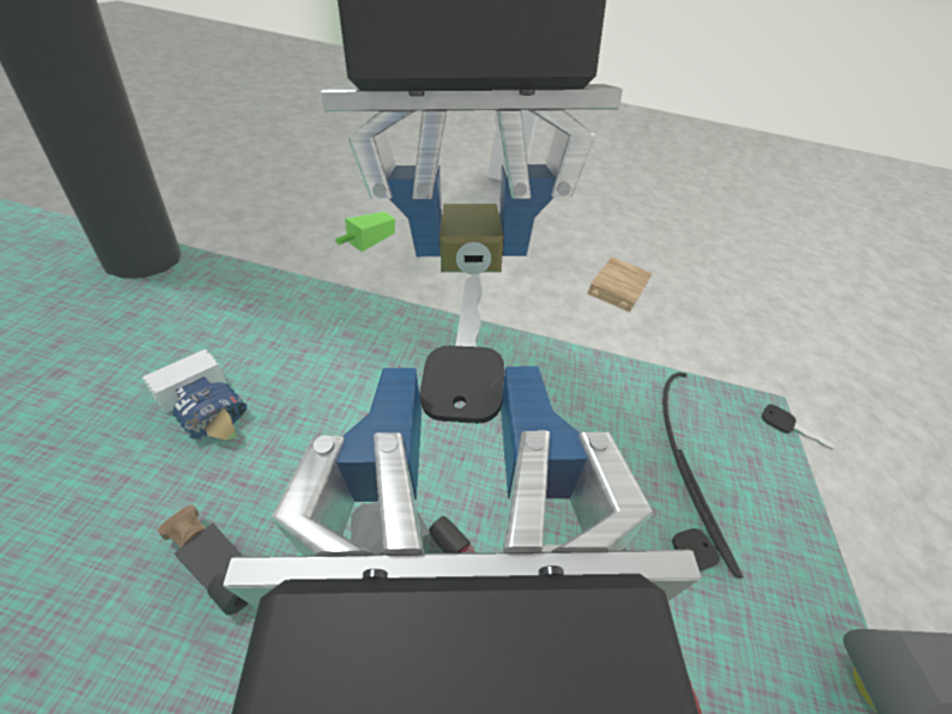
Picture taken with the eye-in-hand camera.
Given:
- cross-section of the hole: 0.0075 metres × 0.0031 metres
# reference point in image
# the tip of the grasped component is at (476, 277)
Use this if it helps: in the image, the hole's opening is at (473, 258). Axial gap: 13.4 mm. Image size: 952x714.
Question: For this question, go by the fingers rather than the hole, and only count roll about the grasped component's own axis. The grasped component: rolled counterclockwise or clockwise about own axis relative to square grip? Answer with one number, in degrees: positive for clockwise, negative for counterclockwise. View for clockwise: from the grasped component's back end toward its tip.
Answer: -4.4

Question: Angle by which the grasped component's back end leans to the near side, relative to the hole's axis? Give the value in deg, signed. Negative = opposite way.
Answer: -21.2

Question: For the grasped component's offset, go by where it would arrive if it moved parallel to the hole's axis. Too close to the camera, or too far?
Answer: Too far.

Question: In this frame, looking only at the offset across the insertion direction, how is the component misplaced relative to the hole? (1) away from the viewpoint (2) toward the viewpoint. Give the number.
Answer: 1

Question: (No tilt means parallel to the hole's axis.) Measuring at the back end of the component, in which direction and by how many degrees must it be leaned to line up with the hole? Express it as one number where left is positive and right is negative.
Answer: -7.7°
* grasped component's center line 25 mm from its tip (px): (469, 333)
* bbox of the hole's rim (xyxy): [463, 255, 483, 262]
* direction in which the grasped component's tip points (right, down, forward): [0.11, -0.84, 0.53]
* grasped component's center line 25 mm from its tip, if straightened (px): (478, 312)
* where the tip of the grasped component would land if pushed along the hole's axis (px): (475, 261)
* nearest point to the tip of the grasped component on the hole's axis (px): (474, 274)
